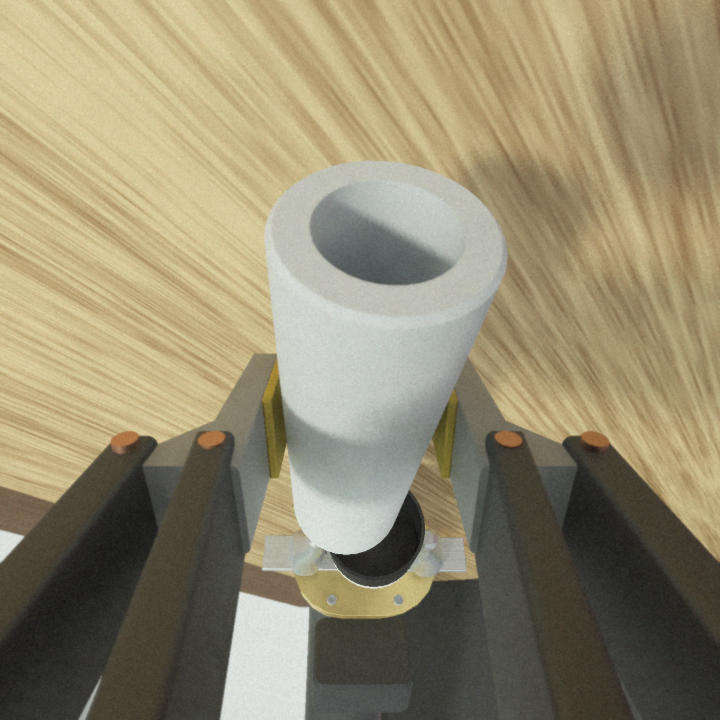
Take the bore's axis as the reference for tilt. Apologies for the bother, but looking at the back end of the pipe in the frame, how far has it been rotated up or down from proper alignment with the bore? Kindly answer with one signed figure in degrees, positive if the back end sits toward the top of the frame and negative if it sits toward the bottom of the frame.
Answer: +5°
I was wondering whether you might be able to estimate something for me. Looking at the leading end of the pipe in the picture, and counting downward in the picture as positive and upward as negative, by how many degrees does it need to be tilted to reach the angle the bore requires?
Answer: -5°
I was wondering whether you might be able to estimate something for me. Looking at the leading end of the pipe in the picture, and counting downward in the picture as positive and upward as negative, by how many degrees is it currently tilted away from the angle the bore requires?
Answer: +5°
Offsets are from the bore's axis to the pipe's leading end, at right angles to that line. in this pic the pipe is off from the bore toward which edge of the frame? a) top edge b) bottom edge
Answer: a
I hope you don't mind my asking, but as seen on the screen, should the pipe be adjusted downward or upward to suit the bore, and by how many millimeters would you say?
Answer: Downward, 2.5 mm
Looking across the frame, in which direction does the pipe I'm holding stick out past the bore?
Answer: To the left.
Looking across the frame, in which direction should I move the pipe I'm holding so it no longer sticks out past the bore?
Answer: To the right.
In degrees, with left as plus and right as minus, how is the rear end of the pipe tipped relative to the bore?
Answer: -5°
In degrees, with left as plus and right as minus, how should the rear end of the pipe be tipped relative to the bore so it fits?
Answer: +5°
